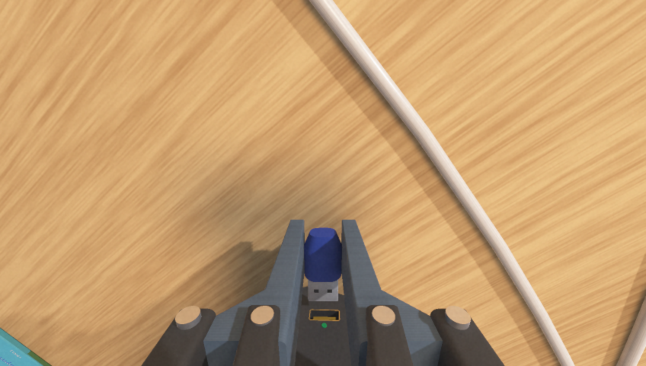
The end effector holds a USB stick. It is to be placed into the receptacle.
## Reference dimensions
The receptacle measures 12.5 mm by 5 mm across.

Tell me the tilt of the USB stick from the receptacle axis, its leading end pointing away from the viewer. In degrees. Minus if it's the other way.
2

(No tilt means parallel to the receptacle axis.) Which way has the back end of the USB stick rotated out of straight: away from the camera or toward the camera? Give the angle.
Toward the camera, 2°

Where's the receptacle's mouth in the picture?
(324, 315)

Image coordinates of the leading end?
(323, 297)

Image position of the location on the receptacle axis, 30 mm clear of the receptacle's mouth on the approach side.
(324, 256)

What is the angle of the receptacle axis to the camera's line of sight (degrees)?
42

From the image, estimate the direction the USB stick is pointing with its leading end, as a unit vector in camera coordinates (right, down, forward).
[0.00, 0.93, 0.38]

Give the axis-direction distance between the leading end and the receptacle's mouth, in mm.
10.4

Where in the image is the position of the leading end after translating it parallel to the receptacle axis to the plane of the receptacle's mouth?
(323, 316)
